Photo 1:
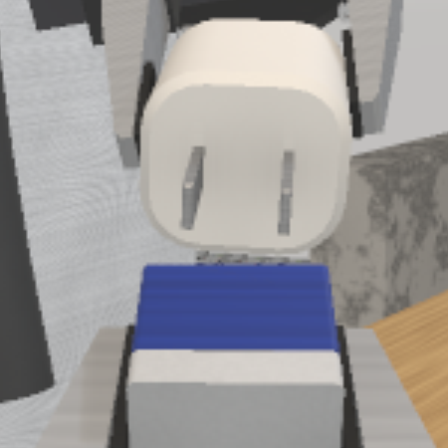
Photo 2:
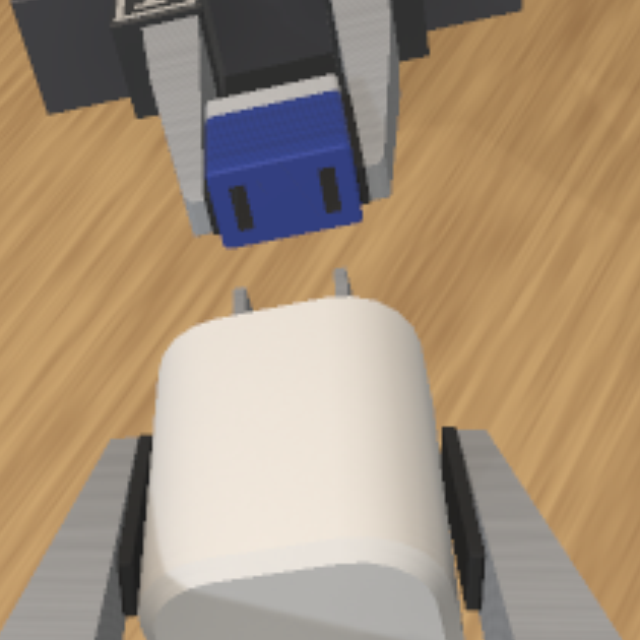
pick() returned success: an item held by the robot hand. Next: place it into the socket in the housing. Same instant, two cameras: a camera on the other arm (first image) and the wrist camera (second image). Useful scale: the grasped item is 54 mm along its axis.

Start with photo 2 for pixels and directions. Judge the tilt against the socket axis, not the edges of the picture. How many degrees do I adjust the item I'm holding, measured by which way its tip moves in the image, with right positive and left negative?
-3°

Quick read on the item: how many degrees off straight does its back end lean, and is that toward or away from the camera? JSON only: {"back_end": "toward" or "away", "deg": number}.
{"back_end": "away", "deg": 6}

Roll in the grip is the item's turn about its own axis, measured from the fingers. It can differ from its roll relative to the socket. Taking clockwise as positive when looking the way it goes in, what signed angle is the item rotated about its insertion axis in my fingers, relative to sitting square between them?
-12°

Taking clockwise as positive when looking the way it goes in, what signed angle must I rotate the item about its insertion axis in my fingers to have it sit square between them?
12°
